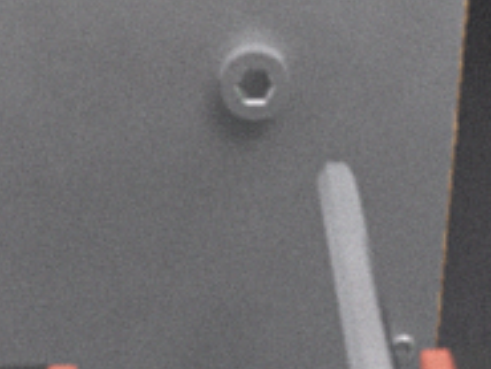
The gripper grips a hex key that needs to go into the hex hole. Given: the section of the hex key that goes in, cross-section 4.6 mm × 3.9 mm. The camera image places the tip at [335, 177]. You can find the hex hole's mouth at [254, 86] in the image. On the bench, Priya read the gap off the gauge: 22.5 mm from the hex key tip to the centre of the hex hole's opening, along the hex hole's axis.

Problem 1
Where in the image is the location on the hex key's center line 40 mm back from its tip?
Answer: [366, 330]
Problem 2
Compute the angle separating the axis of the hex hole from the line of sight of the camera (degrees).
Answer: 20°
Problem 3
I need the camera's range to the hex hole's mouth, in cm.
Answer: 18.1 cm
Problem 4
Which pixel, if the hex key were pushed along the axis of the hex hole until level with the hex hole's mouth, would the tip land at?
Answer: [318, 110]
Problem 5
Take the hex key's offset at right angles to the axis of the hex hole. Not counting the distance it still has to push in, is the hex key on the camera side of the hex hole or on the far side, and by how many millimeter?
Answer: On the far side, 5.2 mm.
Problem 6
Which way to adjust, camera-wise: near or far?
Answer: Near.
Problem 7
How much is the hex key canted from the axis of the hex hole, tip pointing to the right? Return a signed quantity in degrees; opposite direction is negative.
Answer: 1
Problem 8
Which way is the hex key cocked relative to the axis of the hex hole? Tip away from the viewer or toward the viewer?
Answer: away
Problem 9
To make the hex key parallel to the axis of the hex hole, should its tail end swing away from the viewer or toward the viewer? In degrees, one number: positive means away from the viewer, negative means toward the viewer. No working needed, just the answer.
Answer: 2
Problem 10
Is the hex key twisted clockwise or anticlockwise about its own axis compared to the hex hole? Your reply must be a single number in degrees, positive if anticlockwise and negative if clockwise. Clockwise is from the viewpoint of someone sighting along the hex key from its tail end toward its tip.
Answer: 1
